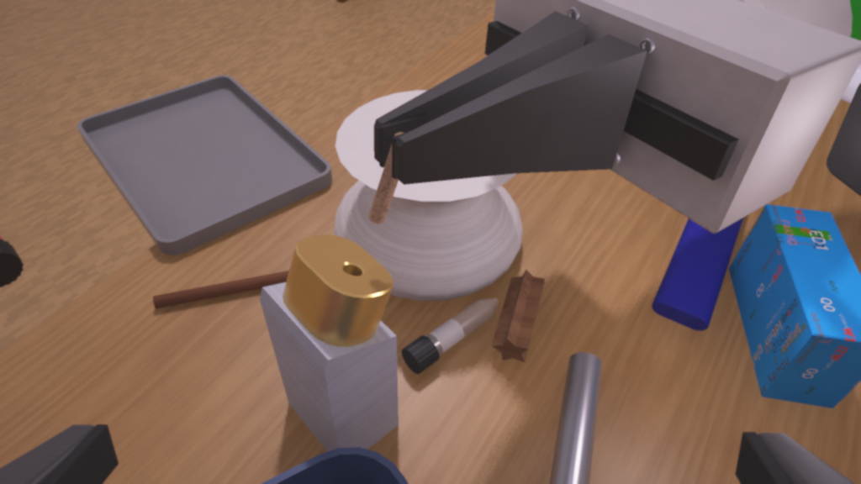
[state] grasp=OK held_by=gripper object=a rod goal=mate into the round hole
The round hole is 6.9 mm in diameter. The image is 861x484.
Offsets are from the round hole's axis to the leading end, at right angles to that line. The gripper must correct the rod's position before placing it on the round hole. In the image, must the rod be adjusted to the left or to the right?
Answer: To the left
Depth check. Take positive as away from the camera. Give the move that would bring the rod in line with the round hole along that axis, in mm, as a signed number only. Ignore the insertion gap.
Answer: -2.6
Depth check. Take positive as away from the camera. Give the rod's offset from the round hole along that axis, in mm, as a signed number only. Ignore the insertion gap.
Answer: +2.6
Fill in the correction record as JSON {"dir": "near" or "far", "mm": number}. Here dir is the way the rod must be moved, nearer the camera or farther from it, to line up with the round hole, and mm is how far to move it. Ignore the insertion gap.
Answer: {"dir": "near", "mm": 2.6}
